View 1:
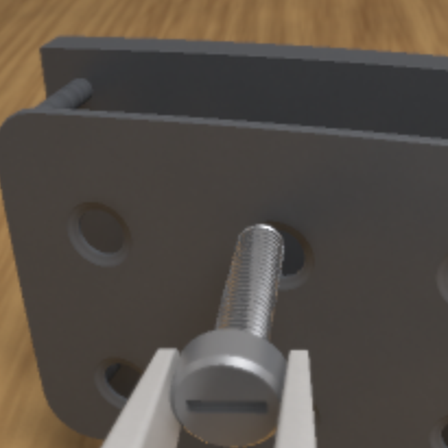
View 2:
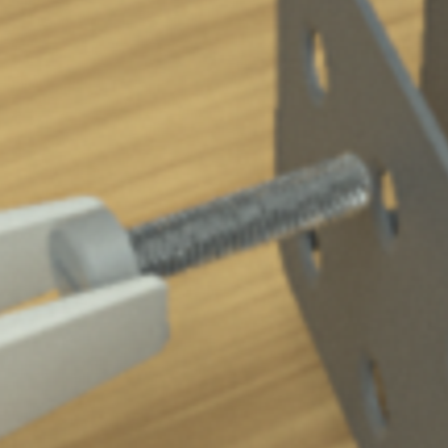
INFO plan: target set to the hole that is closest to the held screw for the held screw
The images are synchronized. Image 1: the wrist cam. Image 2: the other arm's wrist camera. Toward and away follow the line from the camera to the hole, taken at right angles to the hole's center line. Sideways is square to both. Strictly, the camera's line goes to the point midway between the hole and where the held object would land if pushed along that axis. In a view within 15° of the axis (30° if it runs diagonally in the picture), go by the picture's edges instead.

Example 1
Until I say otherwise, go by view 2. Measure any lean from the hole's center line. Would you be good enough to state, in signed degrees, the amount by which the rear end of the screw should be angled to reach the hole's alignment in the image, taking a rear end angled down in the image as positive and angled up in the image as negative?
-9°
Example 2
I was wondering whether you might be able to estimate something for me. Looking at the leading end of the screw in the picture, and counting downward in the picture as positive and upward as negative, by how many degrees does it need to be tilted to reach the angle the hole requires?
+9°
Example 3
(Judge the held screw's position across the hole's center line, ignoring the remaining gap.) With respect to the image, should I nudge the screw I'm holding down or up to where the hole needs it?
down
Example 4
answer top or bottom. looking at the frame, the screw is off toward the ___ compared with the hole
top
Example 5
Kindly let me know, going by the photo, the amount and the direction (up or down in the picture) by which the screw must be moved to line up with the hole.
Down, 4 mm
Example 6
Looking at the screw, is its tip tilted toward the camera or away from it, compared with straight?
away
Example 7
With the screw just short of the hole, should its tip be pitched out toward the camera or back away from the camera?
Out toward the camera
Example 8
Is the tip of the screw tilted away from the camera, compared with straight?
Yes
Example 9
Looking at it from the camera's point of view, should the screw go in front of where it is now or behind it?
behind
